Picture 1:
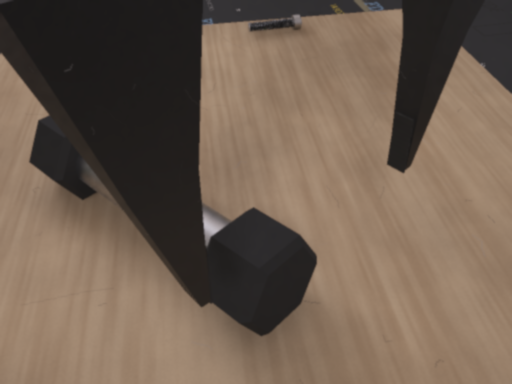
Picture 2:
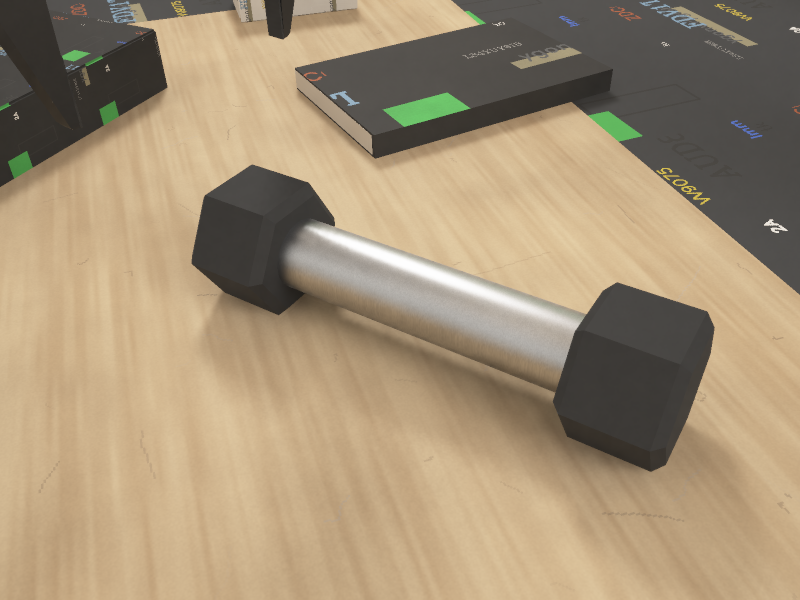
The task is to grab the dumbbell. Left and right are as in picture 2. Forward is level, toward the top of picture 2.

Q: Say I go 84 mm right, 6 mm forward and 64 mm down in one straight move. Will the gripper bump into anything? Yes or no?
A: Yes
